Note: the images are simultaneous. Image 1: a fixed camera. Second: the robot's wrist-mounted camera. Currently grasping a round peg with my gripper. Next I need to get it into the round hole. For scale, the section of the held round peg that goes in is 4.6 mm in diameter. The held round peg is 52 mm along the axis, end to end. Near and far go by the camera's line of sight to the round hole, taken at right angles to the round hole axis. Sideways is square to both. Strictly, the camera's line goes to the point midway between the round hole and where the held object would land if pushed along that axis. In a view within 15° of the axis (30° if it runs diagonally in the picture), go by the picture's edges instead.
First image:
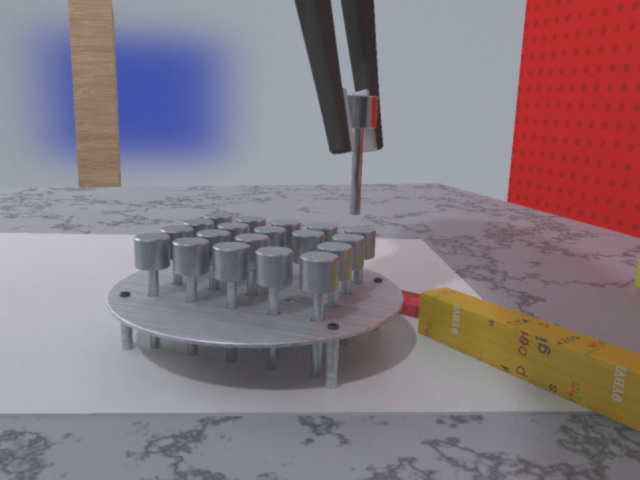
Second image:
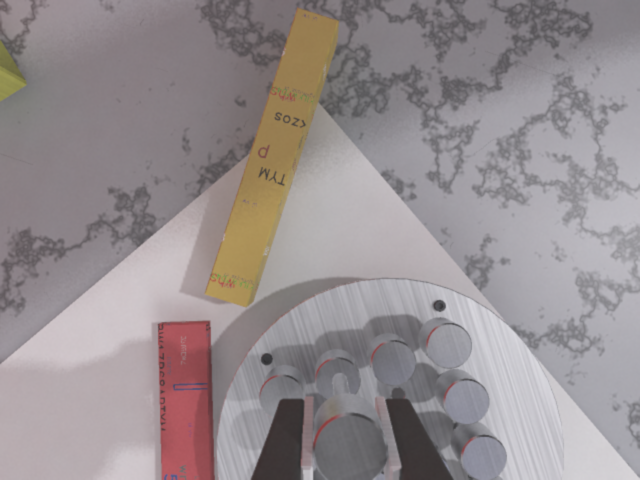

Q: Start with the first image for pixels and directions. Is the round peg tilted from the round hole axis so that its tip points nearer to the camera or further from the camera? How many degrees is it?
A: 0°

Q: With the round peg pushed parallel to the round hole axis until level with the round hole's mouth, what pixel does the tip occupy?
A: (351, 294)

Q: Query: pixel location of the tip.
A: (354, 214)

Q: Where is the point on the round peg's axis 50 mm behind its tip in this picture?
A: (359, 100)

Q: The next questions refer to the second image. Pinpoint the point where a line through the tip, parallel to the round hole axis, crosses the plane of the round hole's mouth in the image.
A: (335, 353)

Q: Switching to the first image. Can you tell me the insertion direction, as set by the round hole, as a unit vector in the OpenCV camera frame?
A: [-0.03, 0.98, 0.22]

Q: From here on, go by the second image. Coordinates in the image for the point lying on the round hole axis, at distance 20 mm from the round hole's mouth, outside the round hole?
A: (407, 412)

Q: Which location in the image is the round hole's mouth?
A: (397, 394)

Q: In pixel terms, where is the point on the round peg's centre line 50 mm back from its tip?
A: (349, 447)

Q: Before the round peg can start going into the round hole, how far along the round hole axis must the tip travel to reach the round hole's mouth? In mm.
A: 37.9 mm

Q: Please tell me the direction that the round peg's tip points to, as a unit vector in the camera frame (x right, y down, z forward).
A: [0.00, 0.02, 1.00]

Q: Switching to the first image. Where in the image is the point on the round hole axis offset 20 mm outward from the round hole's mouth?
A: (292, 256)

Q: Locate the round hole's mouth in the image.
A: (291, 299)

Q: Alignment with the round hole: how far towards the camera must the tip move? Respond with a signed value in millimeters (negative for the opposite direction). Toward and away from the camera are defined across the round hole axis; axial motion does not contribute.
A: 10.1

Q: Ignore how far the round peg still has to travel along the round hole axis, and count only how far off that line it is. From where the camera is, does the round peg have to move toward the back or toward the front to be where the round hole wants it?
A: front

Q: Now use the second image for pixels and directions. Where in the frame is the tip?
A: (339, 380)

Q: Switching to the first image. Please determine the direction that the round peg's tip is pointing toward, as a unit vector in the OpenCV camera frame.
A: [-0.03, 0.98, 0.22]
